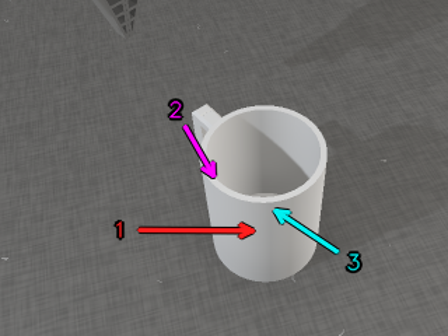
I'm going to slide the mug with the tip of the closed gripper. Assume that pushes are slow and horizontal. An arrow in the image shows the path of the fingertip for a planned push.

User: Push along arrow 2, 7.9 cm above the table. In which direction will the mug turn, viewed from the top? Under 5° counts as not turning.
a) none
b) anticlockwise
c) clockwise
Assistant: b
